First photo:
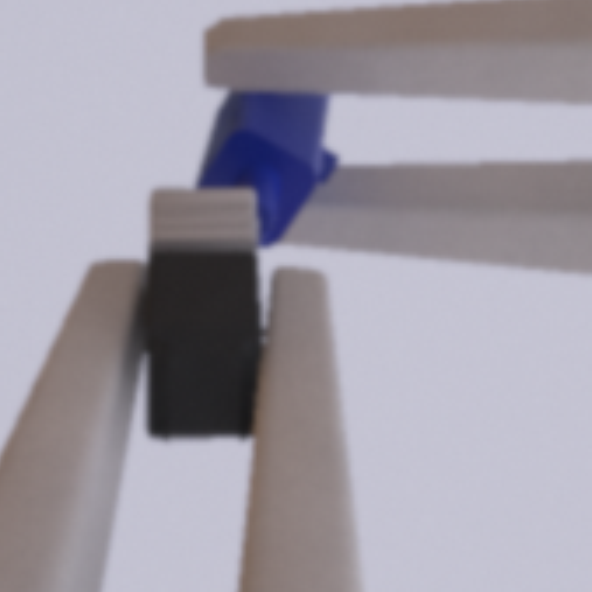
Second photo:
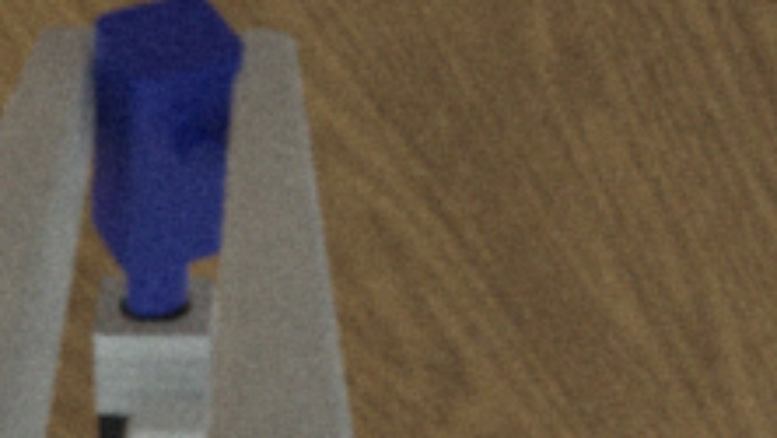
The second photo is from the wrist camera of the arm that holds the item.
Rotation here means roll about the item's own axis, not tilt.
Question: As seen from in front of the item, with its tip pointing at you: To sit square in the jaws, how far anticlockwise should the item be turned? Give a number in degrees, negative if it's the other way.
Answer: 29

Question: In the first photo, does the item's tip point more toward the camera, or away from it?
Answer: Toward
